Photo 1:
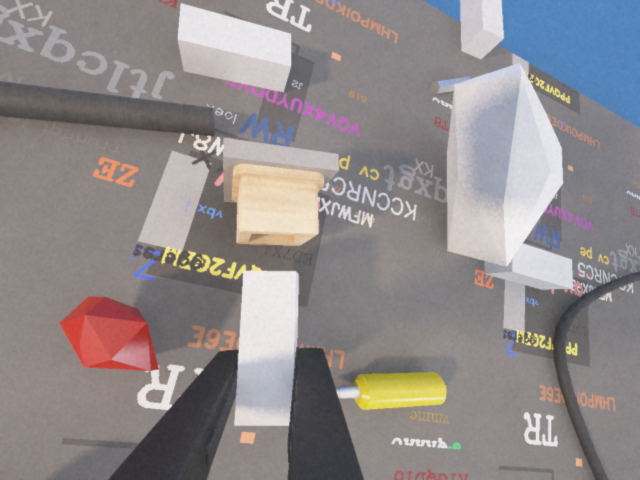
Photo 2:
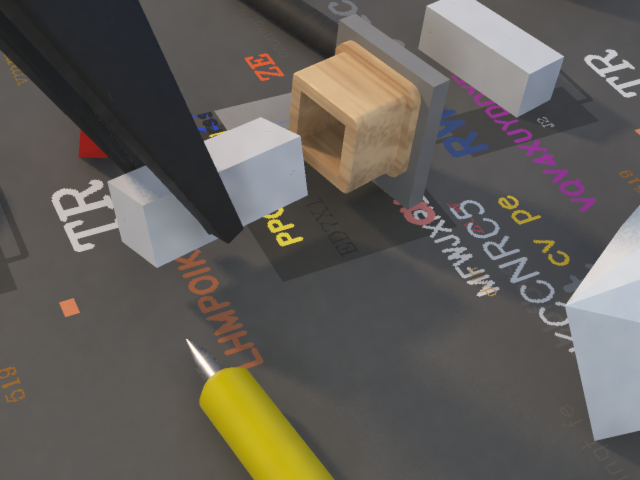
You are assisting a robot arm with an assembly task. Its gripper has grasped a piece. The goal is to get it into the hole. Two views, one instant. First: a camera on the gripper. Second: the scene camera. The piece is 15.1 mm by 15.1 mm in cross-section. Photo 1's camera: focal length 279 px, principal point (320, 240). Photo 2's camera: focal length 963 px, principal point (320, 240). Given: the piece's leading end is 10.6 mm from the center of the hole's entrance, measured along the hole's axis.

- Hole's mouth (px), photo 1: (274, 239)
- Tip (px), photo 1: (273, 273)
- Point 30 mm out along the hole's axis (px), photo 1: (274, 337)
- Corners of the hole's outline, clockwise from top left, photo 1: (251, 233), (305, 235), (293, 244), (247, 242)
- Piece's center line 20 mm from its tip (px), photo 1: (270, 339)
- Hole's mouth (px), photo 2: (319, 134)
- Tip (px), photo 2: (284, 155)
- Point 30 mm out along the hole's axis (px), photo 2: (216, 183)
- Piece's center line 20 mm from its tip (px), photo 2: (212, 188)
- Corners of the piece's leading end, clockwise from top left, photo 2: (260, 117), (300, 135), (307, 195), (269, 174)
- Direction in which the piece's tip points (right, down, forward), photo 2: [0.77, -0.40, 0.49]
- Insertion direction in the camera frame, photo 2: [0.75, -0.42, 0.51]
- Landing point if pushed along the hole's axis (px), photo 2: (318, 139)
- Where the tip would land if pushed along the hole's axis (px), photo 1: (273, 240)

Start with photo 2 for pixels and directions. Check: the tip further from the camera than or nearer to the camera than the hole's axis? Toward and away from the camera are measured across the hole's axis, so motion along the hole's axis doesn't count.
Further

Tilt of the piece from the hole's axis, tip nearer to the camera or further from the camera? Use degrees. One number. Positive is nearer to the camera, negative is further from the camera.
+1

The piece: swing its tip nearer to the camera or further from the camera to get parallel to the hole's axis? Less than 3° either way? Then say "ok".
ok

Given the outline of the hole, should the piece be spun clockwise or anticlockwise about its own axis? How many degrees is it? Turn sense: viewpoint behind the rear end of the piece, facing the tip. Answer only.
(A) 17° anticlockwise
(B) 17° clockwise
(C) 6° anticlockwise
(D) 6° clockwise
B

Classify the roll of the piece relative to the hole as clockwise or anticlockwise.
Anticlockwise

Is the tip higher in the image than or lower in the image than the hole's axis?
Lower

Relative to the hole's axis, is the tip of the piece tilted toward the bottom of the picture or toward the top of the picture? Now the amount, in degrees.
1° down

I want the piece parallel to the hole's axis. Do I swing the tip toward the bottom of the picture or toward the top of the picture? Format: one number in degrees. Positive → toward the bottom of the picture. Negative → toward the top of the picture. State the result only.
-1

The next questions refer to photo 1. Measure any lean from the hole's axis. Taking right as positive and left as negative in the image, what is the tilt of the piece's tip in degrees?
2°

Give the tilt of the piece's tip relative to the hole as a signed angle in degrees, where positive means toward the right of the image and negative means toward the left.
+2°
